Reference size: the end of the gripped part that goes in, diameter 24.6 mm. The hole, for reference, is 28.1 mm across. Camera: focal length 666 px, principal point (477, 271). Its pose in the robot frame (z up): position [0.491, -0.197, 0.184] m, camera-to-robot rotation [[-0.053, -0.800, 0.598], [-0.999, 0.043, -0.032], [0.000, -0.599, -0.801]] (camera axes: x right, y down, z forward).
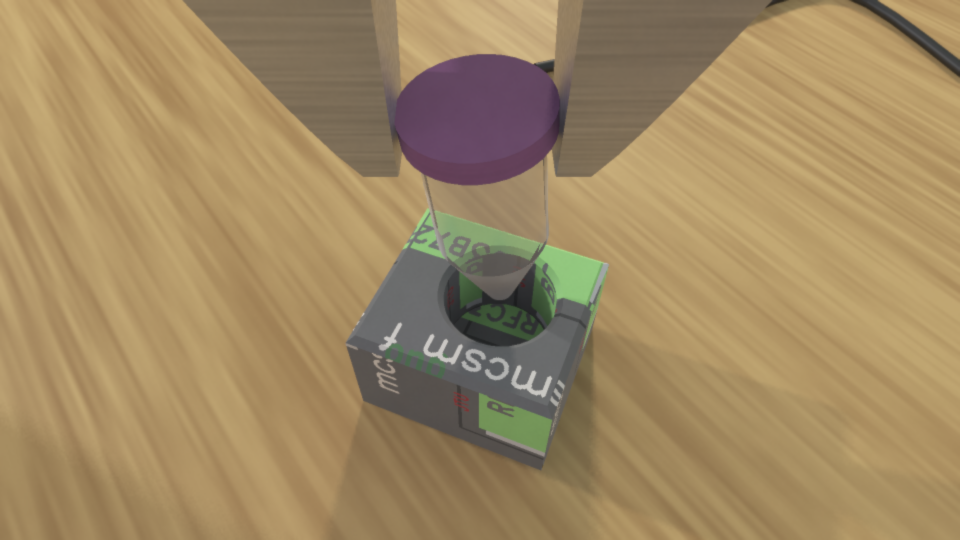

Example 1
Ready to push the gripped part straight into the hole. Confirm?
No. Swing the gripped part's back end 6° right, pivoting on its leading end. Then slide it straight in.
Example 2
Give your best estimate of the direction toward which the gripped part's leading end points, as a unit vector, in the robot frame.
[-0.01, -0.10, -0.99]
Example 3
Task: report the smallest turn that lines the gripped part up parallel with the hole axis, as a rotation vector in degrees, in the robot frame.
[6, 0, 0]
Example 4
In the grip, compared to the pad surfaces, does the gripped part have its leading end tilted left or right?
Right
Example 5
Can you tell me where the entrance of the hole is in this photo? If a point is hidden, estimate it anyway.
(500, 294)
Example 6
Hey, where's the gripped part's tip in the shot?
(500, 289)
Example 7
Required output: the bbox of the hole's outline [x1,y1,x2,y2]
[443, 249, 557, 343]
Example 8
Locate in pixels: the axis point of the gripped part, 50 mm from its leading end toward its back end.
(479, 133)
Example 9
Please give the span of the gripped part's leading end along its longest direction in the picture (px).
25 px
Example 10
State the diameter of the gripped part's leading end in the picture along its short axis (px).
20 px
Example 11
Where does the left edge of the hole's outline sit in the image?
(443, 291)
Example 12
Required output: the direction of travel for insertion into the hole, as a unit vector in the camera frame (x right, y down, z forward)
[0.00, 0.60, 0.80]
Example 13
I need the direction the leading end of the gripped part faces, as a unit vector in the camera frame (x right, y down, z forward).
[0.10, 0.60, 0.80]
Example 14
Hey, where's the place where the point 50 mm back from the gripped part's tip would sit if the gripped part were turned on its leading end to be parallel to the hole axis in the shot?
(507, 132)
